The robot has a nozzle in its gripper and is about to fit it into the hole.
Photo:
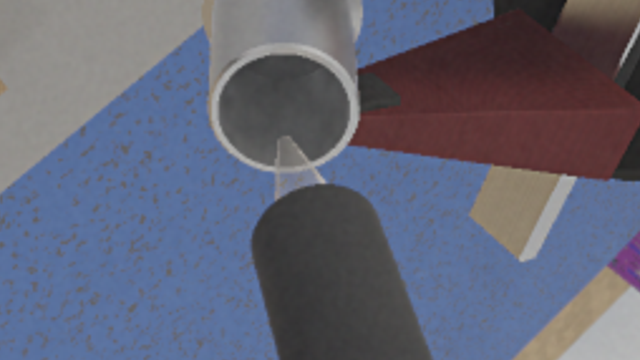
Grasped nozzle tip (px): (284, 142)
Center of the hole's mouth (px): (284, 113)
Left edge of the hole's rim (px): (217, 113)
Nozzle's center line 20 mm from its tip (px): (313, 233)
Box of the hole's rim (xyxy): [217, 53, 350, 167]
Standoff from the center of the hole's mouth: 2.1 mm
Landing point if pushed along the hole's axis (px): (284, 132)
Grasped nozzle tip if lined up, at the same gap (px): (284, 123)
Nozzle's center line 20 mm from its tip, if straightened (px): (286, 243)
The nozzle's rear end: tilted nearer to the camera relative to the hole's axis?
Yes
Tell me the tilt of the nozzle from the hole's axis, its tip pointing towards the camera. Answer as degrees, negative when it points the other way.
-3.9
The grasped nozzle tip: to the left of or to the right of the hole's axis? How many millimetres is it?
0.0 mm
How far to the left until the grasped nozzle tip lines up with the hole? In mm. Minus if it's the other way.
0.0
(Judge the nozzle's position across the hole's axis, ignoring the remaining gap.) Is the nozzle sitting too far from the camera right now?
Yes
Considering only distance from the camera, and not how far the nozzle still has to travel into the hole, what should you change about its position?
Move it closer to the camera
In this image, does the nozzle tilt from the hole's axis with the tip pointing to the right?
No
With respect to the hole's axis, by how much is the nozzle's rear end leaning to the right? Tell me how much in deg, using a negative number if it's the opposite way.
9.9
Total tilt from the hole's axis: 10.6°
